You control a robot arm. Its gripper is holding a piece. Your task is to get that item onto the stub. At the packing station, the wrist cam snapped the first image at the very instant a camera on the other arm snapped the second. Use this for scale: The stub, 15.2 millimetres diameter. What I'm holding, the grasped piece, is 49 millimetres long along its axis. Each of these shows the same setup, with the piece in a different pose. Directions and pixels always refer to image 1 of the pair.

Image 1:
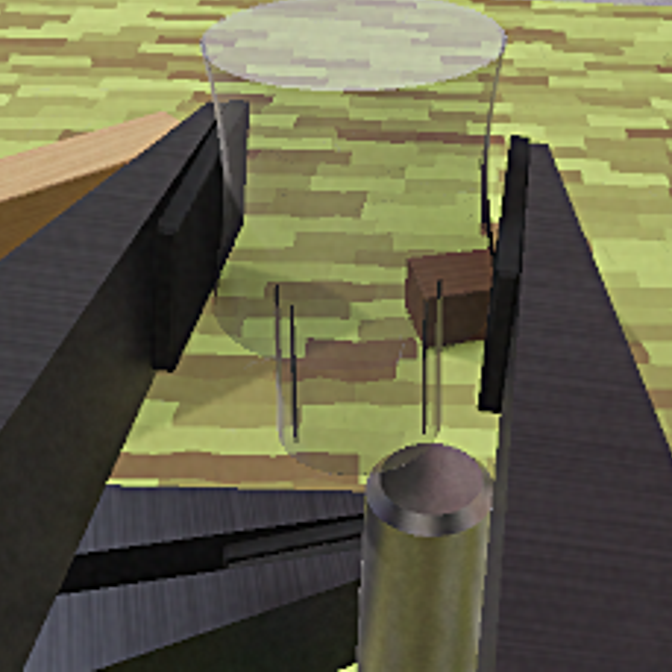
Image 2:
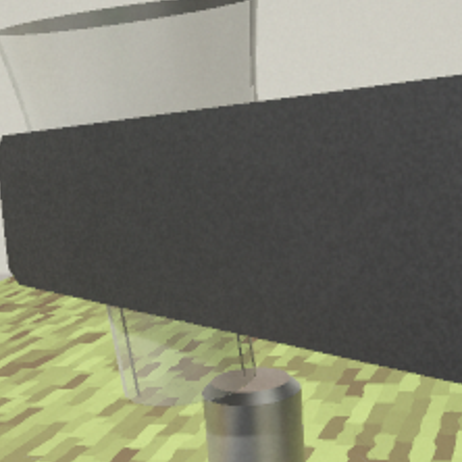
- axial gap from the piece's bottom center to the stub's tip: 2 mm

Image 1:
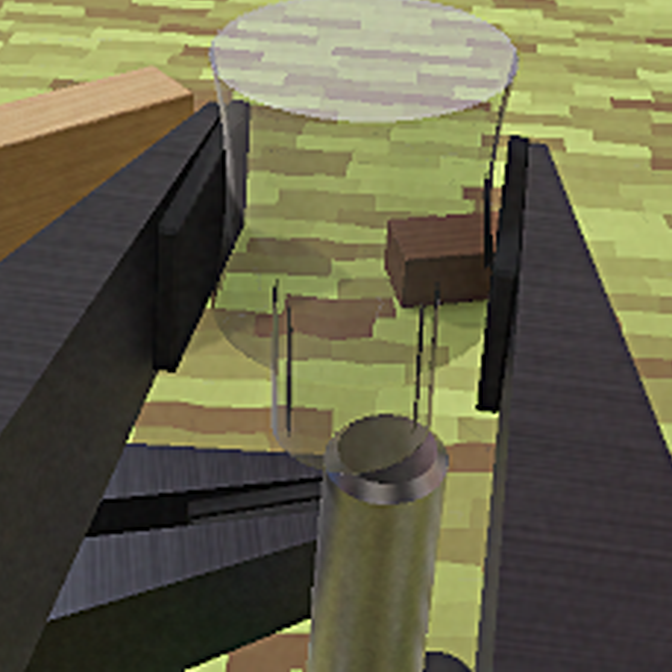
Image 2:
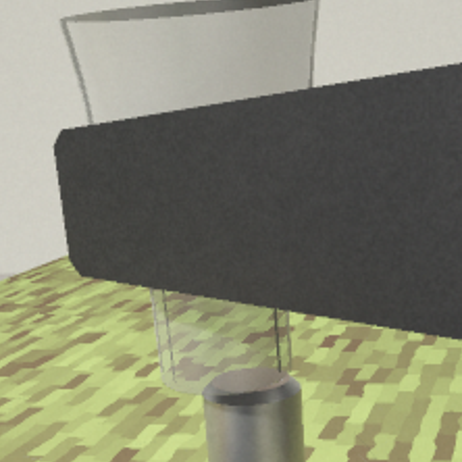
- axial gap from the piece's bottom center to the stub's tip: 3 mm
